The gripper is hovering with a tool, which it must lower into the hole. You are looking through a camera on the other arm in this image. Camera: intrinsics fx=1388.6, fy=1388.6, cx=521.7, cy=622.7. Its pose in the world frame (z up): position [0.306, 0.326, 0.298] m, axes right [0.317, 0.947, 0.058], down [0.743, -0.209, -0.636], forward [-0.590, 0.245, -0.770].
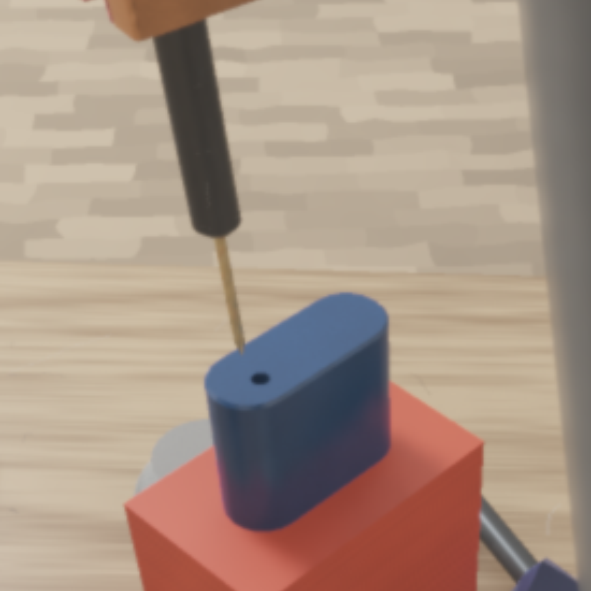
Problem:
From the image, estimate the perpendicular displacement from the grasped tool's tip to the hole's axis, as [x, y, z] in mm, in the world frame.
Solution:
[0.8, 2.9, 0.0]
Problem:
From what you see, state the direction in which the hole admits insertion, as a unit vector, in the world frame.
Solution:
[0.00, 0.00, -1.00]
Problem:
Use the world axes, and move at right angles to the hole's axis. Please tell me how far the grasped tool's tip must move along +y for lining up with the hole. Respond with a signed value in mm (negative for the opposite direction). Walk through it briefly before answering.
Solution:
Move right ≈ 3.0 mm, along [0.12, 0.99, 0.00]
Move to the far side ≈ -0.4 mm, along [-0.99, 0.12, 0.00]
y: 3.0 × 0.99 + -0.4 × 0.12 = 2.9 mm
So: 2.9
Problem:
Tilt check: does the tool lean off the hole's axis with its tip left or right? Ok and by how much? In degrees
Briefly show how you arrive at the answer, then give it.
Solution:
Tip at (242, 354)
50 mm back along its center line: (197, 124)
If it were straight, that would be at (213, 119)
The difference has a component of 15.6 px left
At about 6.12 px/mm, that's 15.6 / 6.12 = 2.5 mm
Its back end leans asin(2.5 / 50) = 3° that way, so its tip points right
So: Right, 3 degrees
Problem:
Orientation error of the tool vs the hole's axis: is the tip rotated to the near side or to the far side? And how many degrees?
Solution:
Far side, 1 degree
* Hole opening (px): (260, 378)
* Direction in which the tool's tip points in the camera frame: [-0.01, 0.61, 0.79]
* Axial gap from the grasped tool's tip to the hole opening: 6.0 mm
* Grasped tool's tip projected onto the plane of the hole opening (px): (245, 378)
